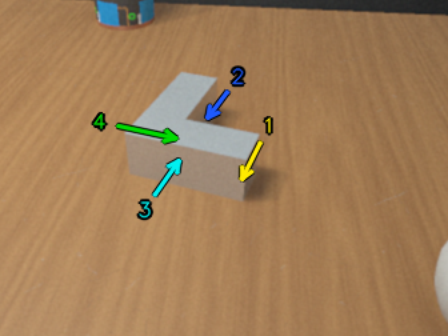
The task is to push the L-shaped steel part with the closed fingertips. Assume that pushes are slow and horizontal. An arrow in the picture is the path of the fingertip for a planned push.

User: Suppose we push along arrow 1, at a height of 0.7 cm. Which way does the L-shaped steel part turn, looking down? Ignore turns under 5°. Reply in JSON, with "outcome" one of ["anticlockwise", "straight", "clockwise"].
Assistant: {"outcome": "clockwise"}
